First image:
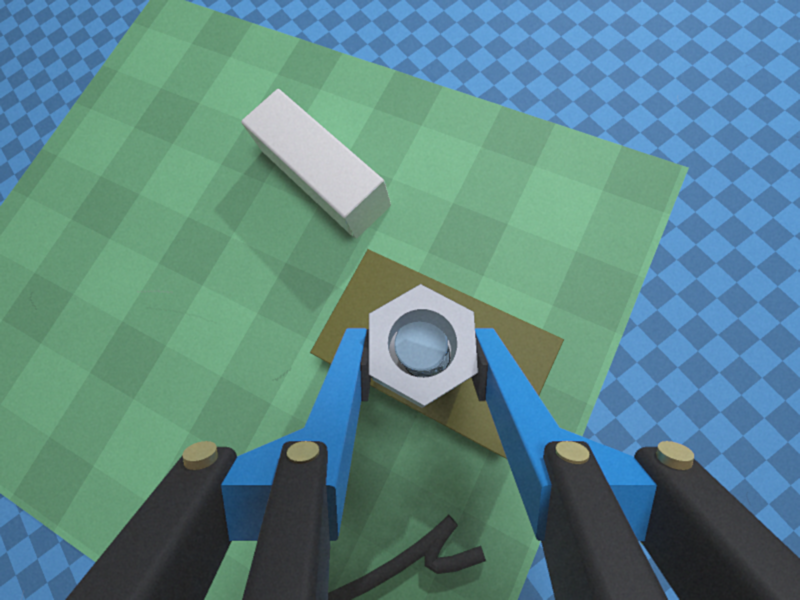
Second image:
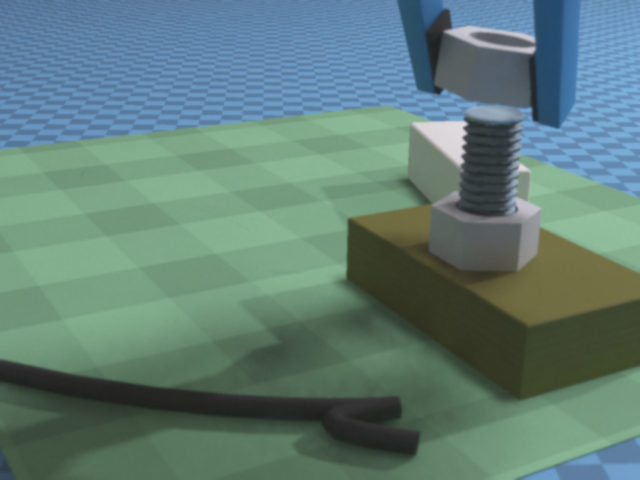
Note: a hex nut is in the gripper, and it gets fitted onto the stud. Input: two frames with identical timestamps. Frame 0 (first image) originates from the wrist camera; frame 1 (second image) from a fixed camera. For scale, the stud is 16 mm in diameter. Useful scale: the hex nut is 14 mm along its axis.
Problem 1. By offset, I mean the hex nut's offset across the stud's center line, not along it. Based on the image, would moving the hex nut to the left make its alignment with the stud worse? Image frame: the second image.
Yes

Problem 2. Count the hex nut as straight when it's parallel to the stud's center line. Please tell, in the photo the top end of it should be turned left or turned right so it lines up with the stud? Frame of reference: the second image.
left

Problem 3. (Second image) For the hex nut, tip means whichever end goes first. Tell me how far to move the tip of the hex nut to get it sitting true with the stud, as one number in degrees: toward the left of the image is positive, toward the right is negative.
-7°

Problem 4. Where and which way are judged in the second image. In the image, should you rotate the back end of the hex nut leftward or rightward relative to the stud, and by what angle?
Leftward, 7°

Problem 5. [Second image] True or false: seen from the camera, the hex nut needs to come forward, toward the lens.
False

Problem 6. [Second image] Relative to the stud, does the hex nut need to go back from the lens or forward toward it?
Back from the lens, 3.1 mm.

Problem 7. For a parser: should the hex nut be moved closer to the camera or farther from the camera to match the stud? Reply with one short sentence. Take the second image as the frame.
It should be moved farther from the camera.
